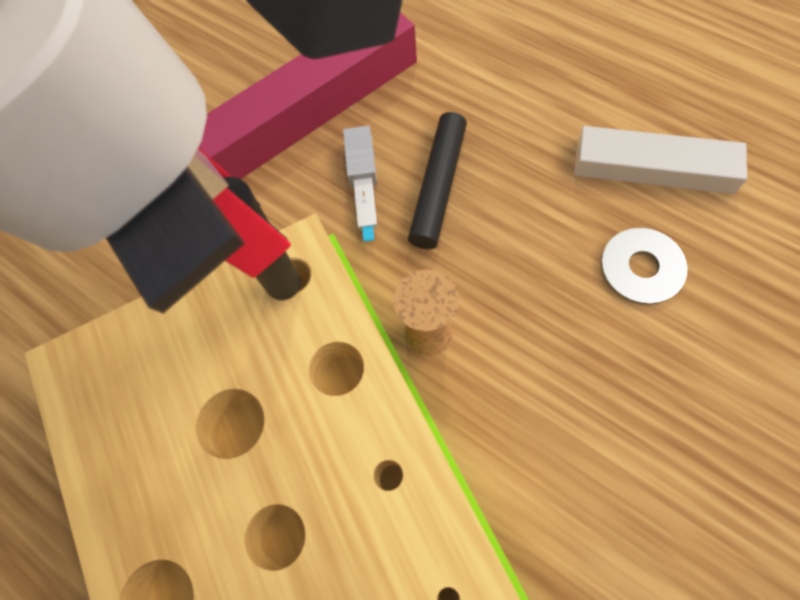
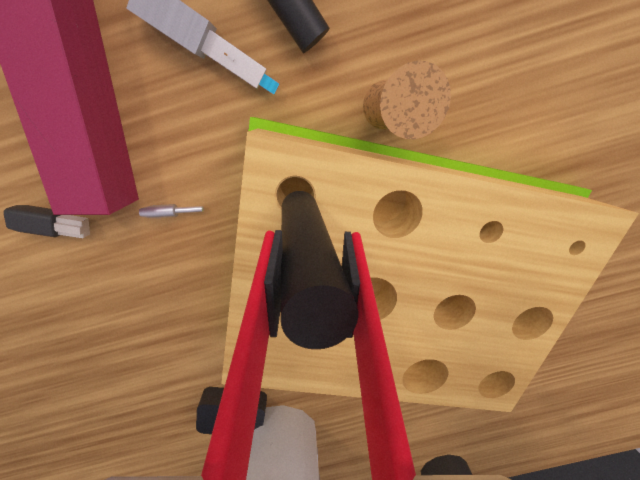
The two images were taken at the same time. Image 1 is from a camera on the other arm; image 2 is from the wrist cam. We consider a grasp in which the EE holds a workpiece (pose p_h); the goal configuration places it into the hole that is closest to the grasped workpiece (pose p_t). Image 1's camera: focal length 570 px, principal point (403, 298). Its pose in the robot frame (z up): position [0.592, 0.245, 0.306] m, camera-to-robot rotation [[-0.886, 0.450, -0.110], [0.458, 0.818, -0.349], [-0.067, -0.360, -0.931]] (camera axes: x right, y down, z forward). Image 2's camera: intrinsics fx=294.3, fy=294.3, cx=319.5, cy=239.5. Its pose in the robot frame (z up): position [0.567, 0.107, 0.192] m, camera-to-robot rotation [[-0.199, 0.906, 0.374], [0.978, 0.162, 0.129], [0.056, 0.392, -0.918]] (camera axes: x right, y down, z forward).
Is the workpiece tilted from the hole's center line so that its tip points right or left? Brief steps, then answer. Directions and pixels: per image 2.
Tip at (299, 208)
50 mm back along its center line: (307, 251)
If it were straight, that would be at (298, 251)
The difference has a component of 9.1 px right
At about 2.93 px/mm, that's 9.1 / 2.93 = 3.1 mm
Its tail end leans asin(3.1 / 50) = 4° that way, so its tip points left
Answer: Left

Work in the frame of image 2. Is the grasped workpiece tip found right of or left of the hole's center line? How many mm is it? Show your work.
Tip at (299, 208), hole at (295, 196)
Gap along the axis ≈ 2.3 mm
Pushed straight in, it lands at (299, 207)
Its miss has a component of 4.8 px right
Scale that way ≈ 2.0 px/mm
Offset = 4.8 / 2.0 = 2.4 mm
Answer: Right, 2.4 mm

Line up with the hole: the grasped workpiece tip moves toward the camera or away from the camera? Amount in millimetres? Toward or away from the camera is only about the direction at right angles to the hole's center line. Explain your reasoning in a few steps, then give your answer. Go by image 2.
Image 2: tip at (299, 208), hole at (295, 196)
Image 1: tip at (283, 283), hole at (291, 275)
Let g be the gap along the axis, d the offset away from image 2's camera, and s the offset to the right in image 2
s ≈ 2.4 mm
In image 2 it looks 5.8 mm out along the axis: 0.25 g + 0.97 d - 0.03 s = 5.8
In image 1 it looks -1.2 mm out along the axis: 0.46 g - 0.02 d - 0.89 s = -1.2
Solving: g = 2.3 mm, d = 5.5 mm
Answer: Toward, 5.5 mm

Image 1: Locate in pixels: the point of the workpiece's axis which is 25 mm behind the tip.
(270, 264)

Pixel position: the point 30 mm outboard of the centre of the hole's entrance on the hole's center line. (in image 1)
(274, 249)

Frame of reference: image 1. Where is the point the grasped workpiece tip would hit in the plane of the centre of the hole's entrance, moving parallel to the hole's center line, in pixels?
(284, 285)
